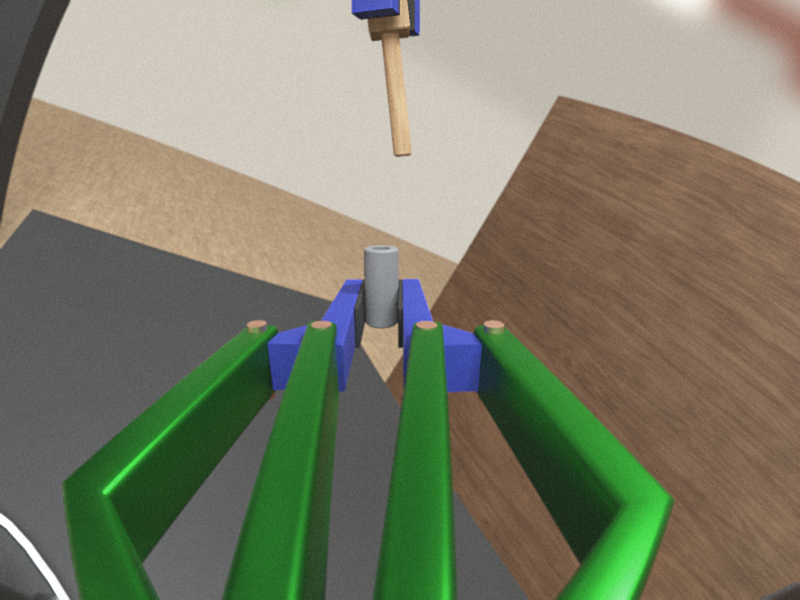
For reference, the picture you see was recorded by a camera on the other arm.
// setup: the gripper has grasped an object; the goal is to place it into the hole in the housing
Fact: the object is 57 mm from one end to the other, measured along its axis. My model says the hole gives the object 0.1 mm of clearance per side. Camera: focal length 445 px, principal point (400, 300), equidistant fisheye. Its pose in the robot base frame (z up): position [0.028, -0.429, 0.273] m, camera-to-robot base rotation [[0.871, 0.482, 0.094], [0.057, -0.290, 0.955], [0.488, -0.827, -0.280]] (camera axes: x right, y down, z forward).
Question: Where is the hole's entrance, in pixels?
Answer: (380, 248)
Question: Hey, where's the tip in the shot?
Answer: (402, 156)
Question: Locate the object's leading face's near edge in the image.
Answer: (403, 156)
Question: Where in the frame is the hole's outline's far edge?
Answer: (381, 246)
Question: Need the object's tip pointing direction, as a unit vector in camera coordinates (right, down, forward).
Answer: [0.10, 0.95, 0.31]
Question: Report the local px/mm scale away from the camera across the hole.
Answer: 0.6
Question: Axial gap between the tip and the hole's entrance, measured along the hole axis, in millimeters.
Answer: 27.6 mm
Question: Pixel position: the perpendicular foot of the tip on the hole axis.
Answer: (380, 156)
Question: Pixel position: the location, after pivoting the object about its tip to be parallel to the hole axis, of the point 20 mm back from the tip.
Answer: (402, 89)
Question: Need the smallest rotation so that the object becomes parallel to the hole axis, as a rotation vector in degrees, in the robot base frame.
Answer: [-1, 6, -1]
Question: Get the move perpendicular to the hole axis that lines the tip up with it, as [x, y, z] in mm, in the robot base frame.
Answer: [-5.8, 1.0, -3.3]
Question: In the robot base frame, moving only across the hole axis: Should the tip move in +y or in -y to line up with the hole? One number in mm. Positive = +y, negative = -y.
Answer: 1.0
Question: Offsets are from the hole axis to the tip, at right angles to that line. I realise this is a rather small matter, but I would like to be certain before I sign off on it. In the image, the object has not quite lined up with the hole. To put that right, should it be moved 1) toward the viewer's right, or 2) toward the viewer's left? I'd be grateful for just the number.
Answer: 2
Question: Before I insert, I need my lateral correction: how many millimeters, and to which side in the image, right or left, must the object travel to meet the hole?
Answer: 6.6 mm, left
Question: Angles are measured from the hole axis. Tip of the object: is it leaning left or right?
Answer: Right.
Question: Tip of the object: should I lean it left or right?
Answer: Left.
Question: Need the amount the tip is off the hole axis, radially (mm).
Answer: 6.7
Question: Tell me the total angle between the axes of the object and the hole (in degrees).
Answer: 6
